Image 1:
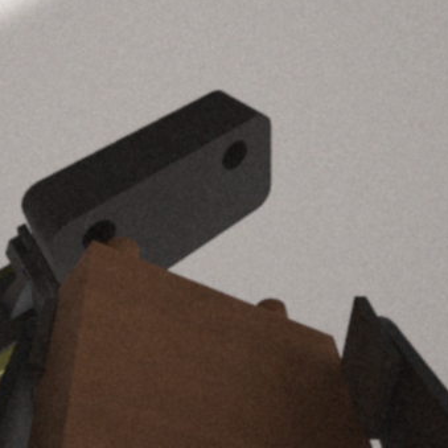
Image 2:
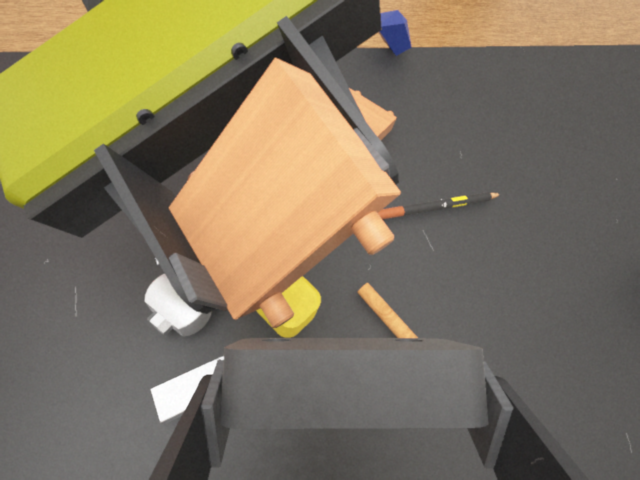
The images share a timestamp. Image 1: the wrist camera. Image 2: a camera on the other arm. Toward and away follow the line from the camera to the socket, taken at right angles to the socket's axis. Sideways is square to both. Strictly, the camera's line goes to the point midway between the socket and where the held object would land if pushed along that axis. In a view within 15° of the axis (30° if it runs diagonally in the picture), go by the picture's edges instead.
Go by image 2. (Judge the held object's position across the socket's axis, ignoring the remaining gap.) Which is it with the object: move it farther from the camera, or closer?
Move it farther from the camera, 13 mm.
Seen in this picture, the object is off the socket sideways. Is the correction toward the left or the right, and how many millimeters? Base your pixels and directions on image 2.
Toward the right, 4 mm
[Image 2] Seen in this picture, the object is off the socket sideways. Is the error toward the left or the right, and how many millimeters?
Toward the left, 4 mm
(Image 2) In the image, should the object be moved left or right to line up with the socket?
Right
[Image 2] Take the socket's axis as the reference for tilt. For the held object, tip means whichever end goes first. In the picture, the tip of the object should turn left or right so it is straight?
left
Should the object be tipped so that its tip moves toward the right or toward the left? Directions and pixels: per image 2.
Its tip should move toward the left.
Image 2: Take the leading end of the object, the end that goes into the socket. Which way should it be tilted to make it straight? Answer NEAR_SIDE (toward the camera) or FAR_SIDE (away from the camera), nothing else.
FAR_SIDE
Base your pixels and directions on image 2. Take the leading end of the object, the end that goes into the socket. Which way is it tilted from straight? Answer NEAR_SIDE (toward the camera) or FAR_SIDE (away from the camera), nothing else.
NEAR_SIDE
